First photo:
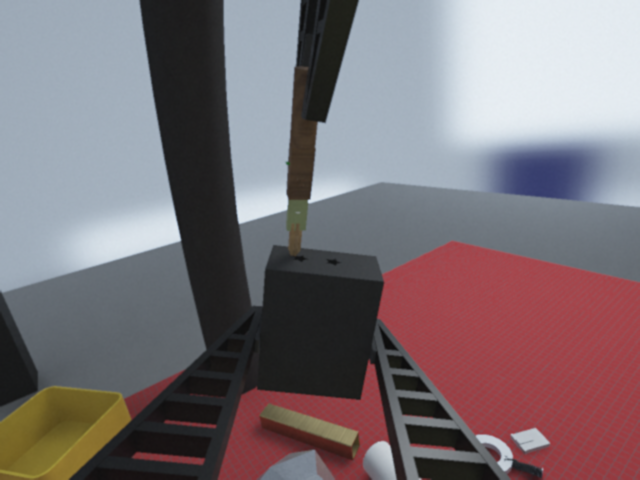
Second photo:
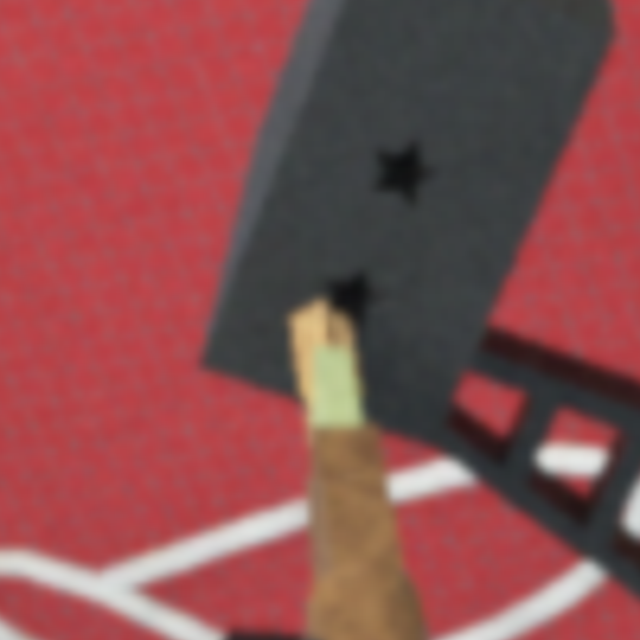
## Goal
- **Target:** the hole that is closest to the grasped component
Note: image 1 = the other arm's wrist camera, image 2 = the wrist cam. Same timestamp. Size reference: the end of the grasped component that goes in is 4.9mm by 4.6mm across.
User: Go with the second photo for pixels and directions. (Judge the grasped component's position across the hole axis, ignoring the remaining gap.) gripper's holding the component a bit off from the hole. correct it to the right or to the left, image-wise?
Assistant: to the right

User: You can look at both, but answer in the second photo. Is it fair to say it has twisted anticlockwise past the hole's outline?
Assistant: Yes

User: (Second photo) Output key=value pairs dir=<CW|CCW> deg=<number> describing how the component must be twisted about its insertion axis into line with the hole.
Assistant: dir=CW deg=16

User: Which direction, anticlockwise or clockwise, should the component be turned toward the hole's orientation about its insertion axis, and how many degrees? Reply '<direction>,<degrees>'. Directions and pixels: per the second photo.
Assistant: clockwise,16

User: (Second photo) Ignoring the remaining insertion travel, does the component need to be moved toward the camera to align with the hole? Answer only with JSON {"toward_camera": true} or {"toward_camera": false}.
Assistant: {"toward_camera": true}

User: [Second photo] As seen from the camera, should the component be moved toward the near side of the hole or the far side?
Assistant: near

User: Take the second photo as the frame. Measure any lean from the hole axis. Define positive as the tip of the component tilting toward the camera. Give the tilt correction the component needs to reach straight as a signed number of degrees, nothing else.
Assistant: -3

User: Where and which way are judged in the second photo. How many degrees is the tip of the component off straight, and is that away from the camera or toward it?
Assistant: 3°, toward the camera

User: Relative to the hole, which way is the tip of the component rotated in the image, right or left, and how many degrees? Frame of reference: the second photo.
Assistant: Left, 9 degrees
